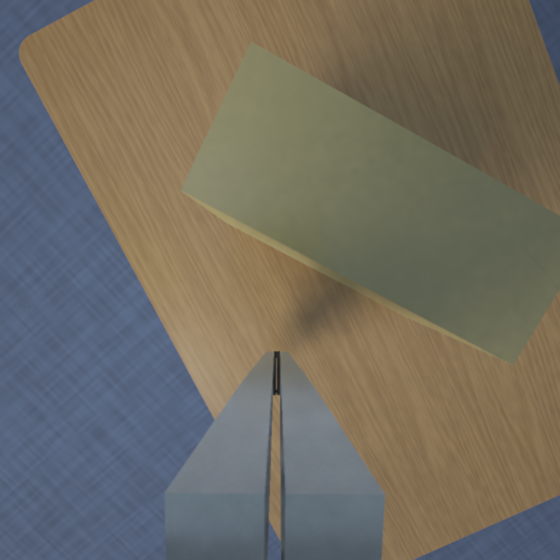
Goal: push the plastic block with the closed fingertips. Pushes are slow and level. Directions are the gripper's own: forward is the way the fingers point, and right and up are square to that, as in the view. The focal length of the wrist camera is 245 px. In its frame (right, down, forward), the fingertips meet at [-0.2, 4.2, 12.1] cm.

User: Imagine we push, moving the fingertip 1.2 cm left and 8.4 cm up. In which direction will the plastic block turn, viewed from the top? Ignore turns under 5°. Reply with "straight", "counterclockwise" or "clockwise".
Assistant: clockwise

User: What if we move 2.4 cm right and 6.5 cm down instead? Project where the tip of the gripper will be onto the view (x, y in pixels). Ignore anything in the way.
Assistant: [322, 485]
